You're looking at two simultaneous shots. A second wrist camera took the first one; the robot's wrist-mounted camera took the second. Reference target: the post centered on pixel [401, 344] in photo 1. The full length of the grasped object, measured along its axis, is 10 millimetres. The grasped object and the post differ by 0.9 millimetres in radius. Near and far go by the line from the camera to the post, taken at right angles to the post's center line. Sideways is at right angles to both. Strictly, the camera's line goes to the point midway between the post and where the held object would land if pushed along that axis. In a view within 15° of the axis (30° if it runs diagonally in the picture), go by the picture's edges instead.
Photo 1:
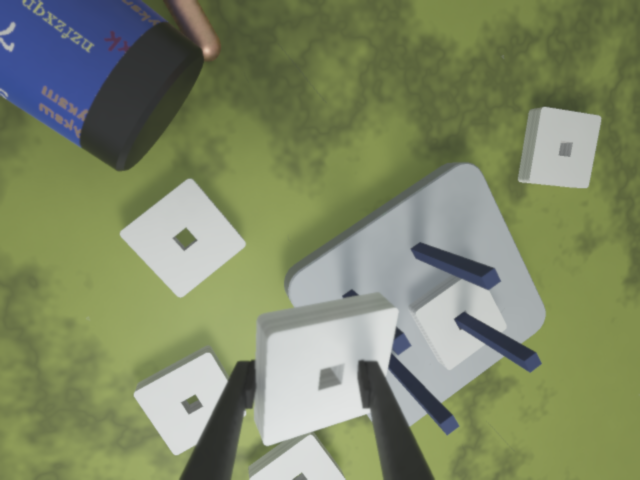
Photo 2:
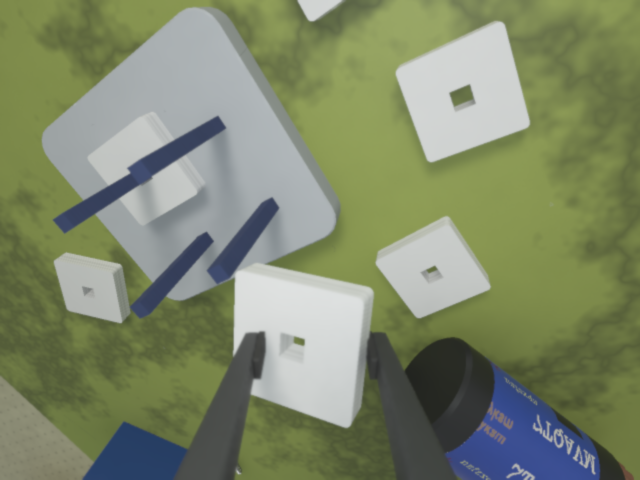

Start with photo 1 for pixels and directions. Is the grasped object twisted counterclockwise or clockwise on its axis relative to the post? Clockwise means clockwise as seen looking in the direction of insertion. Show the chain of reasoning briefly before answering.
Across its leading end, its midline runs from (254, 372) to (372, 343)
Matched to the post, that would run from (263, 396) to (369, 318)
So it's rolled about 31° clockwise
So: Clockwise

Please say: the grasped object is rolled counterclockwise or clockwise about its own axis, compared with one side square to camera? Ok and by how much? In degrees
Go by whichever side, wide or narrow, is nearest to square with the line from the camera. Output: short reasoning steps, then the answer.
Across its leading end, its midline runs from (254, 372) to (372, 343)
Square to the camera, that would run from (263, 396) to (369, 318)
So it's rolled about 31° clockwise
So: Clockwise, 31°

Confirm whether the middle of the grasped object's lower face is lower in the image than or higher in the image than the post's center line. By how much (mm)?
Higher, 6.7 mm

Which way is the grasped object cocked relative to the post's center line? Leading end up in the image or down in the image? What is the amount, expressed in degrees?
Up, 15°

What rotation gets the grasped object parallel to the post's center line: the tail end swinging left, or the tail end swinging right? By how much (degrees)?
Left, 12°
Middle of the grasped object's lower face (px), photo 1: (317, 356)
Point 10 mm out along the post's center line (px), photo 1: (413, 355)
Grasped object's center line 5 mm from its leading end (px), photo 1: (324, 366)
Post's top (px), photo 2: (218, 274)
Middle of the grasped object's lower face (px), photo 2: (305, 335)
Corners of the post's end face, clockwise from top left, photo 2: (206, 270), (219, 264), (230, 278), (216, 284)
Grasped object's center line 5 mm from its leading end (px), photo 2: (298, 341)
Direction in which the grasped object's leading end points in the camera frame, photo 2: [0.41, -0.21, 0.89]
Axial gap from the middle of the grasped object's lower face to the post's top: 17.0 mm
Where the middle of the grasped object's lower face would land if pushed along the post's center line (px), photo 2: (317, 302)
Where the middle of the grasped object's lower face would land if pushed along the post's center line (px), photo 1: (305, 336)
